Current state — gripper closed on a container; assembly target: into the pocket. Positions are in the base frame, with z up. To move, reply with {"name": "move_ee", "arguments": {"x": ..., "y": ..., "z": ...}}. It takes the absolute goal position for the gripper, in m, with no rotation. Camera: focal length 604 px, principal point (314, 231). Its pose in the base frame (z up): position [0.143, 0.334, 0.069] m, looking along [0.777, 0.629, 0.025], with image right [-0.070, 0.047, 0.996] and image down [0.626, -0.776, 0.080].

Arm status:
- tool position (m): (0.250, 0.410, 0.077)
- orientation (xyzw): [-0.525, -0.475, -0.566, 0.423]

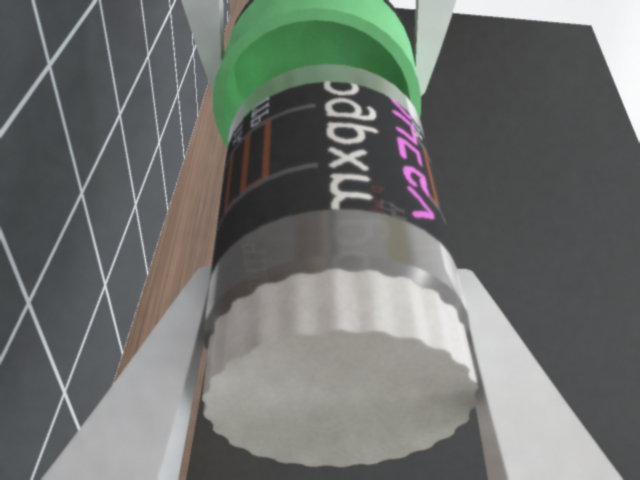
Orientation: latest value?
[-0.525, -0.475, -0.566, 0.423]
